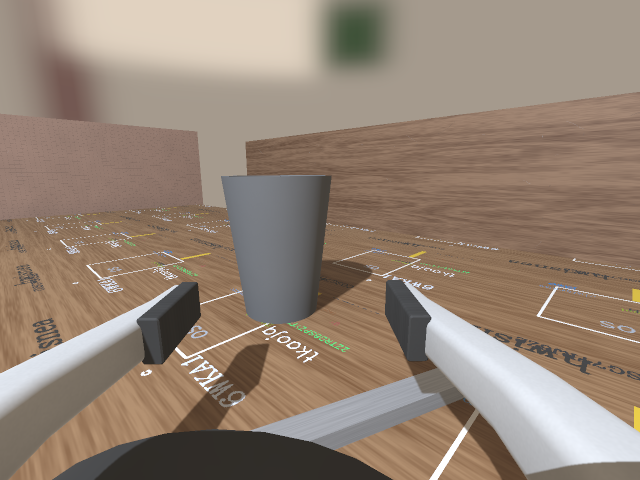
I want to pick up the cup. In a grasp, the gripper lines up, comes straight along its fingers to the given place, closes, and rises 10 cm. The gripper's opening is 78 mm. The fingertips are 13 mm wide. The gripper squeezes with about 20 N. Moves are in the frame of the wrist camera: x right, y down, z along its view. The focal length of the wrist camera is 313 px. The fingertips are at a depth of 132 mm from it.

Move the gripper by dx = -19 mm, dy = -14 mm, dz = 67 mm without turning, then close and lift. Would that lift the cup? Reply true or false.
false

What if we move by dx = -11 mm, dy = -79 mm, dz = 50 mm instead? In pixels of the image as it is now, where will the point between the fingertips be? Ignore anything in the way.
[281, 147]

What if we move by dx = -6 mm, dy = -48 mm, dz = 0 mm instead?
[278, 184]

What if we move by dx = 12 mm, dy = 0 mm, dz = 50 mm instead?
[320, 282]

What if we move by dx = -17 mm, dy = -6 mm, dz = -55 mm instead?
[205, 315]
